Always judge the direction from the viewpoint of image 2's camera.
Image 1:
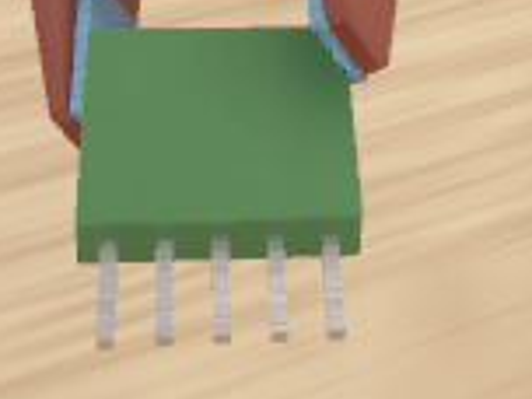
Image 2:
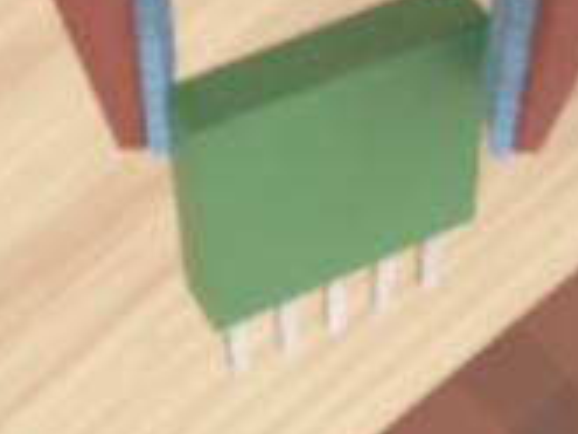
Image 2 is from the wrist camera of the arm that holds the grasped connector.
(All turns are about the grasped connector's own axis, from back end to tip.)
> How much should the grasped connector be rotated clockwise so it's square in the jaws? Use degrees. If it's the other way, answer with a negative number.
28
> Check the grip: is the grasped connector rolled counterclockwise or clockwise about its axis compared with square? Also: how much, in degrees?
28 degrees counterclockwise
